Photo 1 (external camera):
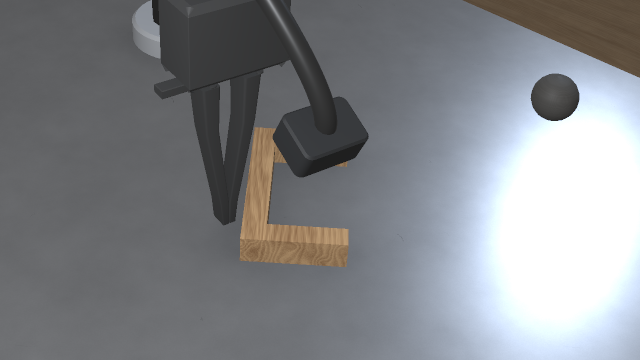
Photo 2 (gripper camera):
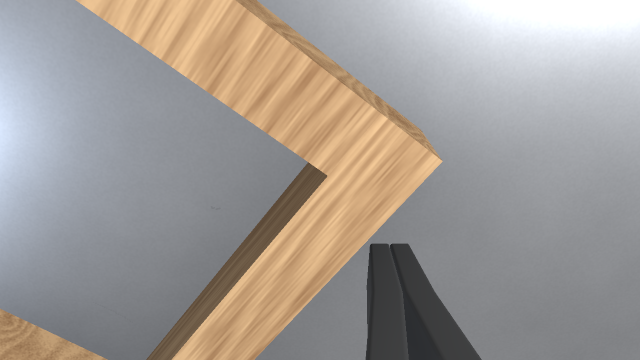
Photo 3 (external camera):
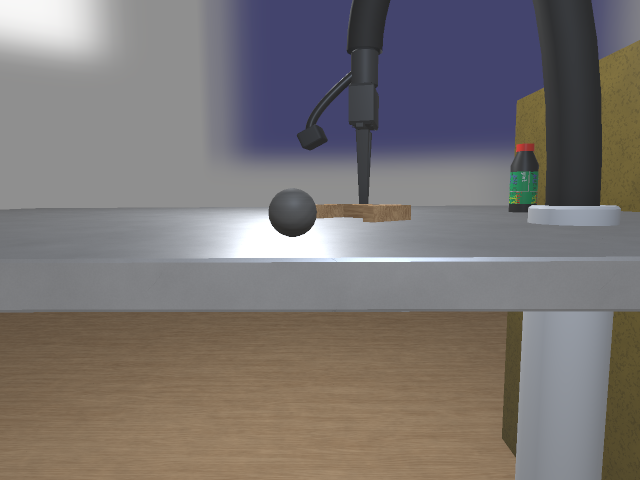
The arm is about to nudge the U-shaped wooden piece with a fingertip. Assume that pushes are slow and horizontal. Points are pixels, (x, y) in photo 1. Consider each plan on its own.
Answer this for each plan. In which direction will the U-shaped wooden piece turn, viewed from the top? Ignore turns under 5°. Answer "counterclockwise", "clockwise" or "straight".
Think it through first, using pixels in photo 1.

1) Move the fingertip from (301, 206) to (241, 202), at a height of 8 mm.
Center of mass: (282, 191)
Looking along the push, its line passes 12 mm left of the center of mass.
Pushing on the left turns it clockwise.
Answer: clockwise

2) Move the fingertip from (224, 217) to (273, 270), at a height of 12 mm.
Center of mass: (282, 191)
Looking along the push, its line passes 52 mm right of the center of mass.
Pushing on the right turns it counterclockwise.
Answer: counterclockwise

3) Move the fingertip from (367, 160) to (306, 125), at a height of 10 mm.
Center of mass: (282, 191)
Looking along the push, its line passes 75 mm right of the center of mass.
Pushing on the right turns it counterclockwise.
Answer: counterclockwise
